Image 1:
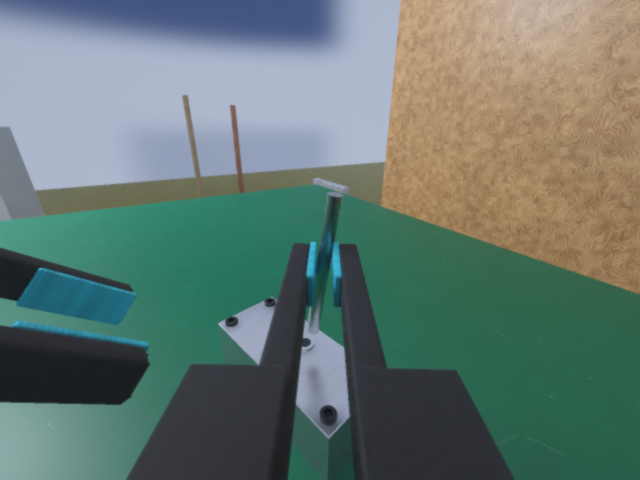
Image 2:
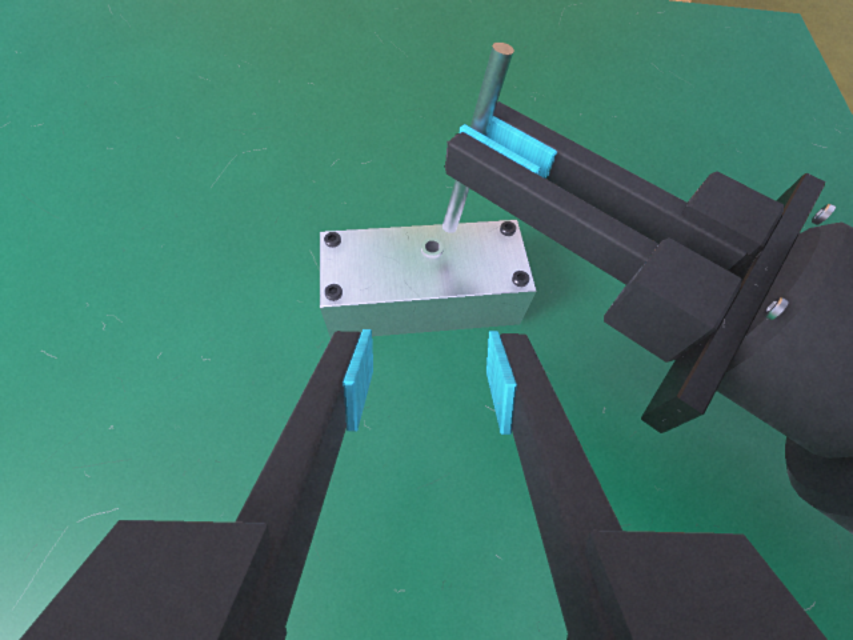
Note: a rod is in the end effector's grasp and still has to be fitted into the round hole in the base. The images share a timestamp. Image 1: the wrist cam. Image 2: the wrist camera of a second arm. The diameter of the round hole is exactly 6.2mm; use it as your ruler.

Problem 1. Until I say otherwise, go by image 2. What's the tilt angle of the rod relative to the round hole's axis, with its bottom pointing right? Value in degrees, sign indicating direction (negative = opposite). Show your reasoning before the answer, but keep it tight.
Bottom at (449, 227)
50 mm back along its center line: (486, 105)
If it were straight, that would be at (465, 110)
The difference has a component of 20.8 px right
At about 3.5 px/mm, that's 20.8 / 3.5 = 5.9 mm
Its top leans asin(5.9 / 50) = 7° that way, so its bottom points left
Answer: -7
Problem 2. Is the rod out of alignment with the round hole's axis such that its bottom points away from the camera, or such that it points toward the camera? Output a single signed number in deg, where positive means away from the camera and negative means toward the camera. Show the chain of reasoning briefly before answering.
Bottom at (449, 227)
50 mm back along its center line: (486, 105)
If it were straight, that would be at (465, 110)
The difference has a component of 8.7 px away from the camera
At about 2.27 px/mm, that's 8.7 / 2.27 = 3.8 mm
Its top leans asin(3.8 / 50) = 4° that way, so its bottom points toward the camera
Answer: -4
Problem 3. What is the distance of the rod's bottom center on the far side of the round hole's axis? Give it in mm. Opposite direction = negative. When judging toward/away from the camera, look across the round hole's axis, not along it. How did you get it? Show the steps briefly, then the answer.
Image 2: bottom at (449, 227), round hole at (432, 246)
Image 1: bottom at (312, 329), round hole at (304, 342)
Let g be the gap along the axis, d the offset away from image 2's camera, and s the offset to the right in image 2
s ≈ 5.9 mm
In image 2 it looks 7.8 mm out along the axis: 0.62 g + 0.79 d - 0.02 s = 7.8
In image 1 it looks 3.7 mm across the axis (right is positive): 0.88 d + 0.48 s = 3.7
Solving: g = 11.5 mm, d = 1.0 mm
Answer: 1.0
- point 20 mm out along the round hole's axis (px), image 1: (304, 309)
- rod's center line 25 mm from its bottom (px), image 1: (319, 286)
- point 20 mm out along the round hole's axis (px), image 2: (435, 212)
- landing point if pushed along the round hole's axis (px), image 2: (446, 246)
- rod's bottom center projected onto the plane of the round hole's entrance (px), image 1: (312, 349)
